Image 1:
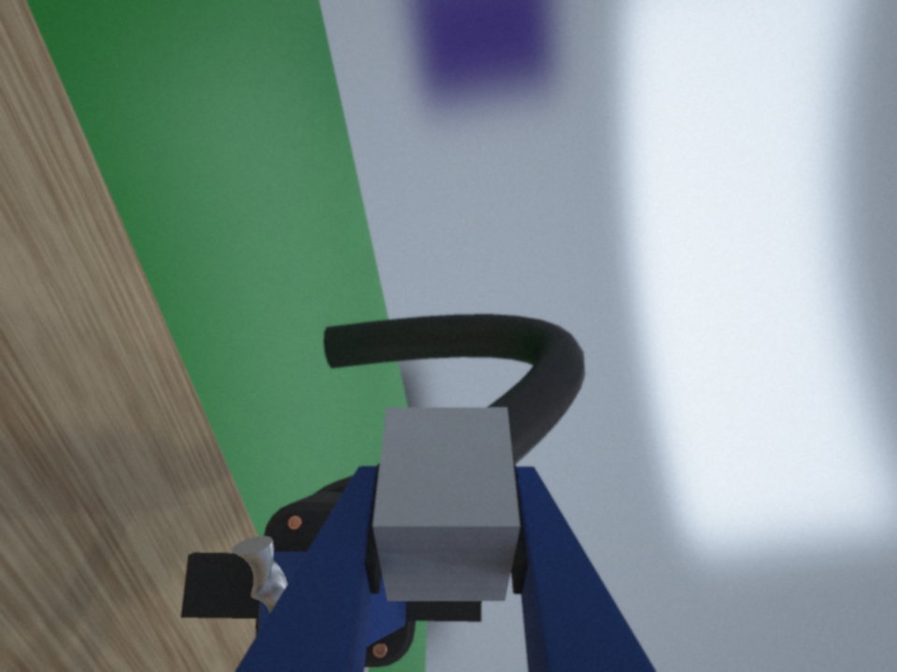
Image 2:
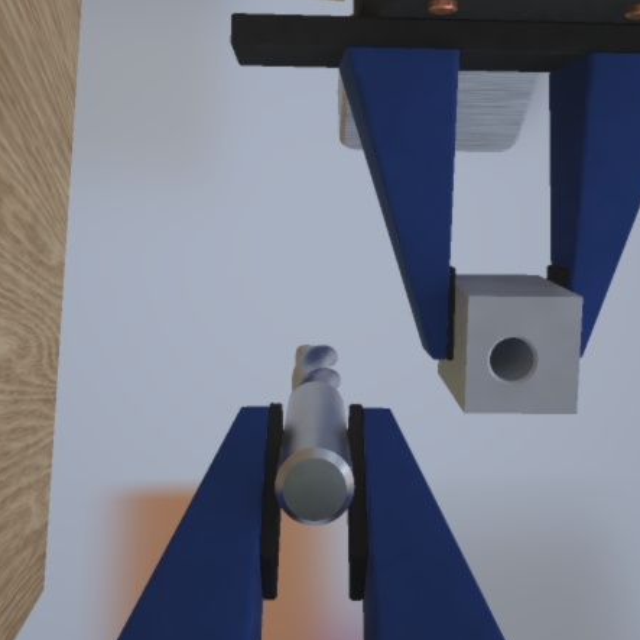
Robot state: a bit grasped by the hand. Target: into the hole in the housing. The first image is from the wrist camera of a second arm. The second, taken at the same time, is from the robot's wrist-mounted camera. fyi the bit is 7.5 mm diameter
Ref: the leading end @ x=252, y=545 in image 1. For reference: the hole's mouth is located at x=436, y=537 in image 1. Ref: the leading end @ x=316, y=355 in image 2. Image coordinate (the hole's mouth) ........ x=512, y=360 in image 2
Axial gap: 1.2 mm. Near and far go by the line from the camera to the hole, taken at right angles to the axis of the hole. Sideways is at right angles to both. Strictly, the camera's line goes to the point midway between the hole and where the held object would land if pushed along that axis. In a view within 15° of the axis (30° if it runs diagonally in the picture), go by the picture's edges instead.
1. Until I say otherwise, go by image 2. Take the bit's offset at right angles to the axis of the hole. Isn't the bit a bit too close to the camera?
Yes
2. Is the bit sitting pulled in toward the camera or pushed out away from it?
Pulled in toward the camera, 19.5 mm.
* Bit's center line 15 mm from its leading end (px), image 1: x=266, y=582
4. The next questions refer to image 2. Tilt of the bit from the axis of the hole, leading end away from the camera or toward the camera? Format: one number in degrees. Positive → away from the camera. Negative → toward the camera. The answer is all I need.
4
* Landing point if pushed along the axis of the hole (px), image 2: x=316, y=354
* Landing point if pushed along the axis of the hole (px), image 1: x=250, y=542
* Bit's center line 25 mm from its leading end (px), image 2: x=316, y=387
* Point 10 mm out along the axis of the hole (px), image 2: x=528, y=375
